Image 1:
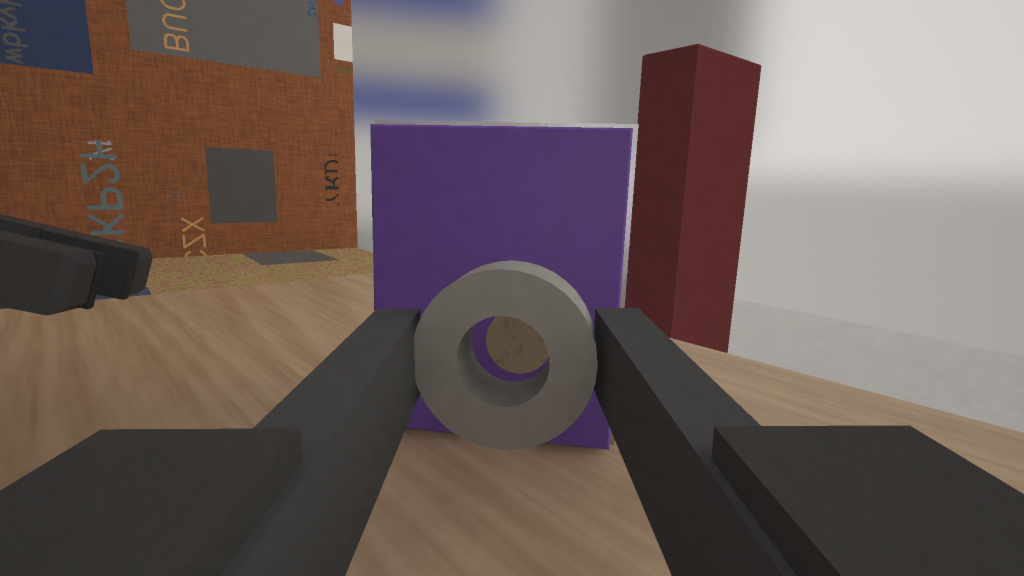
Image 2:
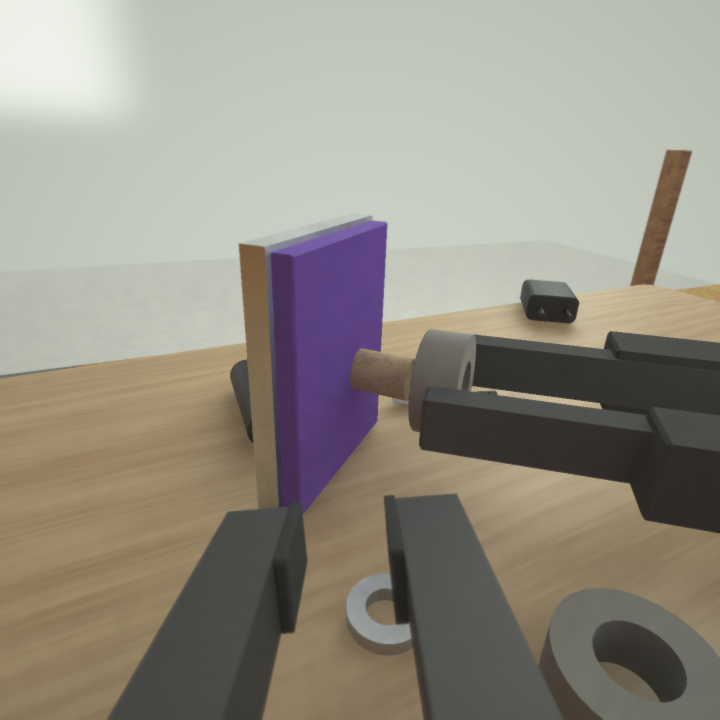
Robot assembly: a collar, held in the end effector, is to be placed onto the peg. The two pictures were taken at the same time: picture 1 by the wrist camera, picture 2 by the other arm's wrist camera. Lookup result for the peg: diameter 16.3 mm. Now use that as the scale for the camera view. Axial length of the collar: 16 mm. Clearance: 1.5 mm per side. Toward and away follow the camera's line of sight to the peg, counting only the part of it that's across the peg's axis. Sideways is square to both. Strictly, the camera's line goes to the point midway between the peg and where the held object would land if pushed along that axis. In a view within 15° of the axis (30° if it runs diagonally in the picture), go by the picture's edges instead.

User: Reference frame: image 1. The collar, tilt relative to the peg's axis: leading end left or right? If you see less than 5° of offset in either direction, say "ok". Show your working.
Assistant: Leading end at (512, 341)
10 mm back along its center line: (506, 354)
If it were straight, that would be at (504, 355)
The difference has a component of 0.7 px right
At about 4.63 px/mm, that's 0.7 / 4.63 = 0.2 mm
Its tail end leans asin(0.2 / 10) = 1° that way, so its leading end points left
Final answer: ok
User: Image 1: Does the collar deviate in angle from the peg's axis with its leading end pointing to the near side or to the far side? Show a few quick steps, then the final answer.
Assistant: If it were straight, the collar would be seen about 19° from end-on
It's seen about 17° from end-on
Its tail end leans 19 - 17 = 2° to the near side, so its leading end points to the far side
Final answer: Far side
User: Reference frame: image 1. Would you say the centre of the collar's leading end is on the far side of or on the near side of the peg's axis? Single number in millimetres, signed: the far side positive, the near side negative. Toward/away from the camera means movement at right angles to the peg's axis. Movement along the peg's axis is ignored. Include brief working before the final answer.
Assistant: Image 1: leading end at (512, 341), peg at (518, 341)
Image 2: leading end at (423, 380), peg at (410, 379)
Let g be the gap along the axis, d the offset away from image 1's camera, and s the offset to the right in image 1
s ≈ -1.3 mm
In image 1 it looks 0.7 mm out along the axis: 0.32 g + 0.95 d + 0.02 s = 0.7
In image 2 it looks 4.4 mm out along the axis: 0.97 g + 0.01 d + 0.25 s = 4.4
Solving: g = 4.9 mm, d = -0.9 mm
Final answer: -0.9
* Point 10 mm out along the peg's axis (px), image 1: (512, 354)
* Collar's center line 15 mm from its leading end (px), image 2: (463, 386)
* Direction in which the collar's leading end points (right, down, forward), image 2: [-0.93, -0.16, 0.33]
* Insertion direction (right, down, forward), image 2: [-0.92, -0.19, 0.34]
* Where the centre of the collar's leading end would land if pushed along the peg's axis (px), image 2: (410, 377)
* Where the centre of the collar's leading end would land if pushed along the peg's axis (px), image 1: (515, 336)
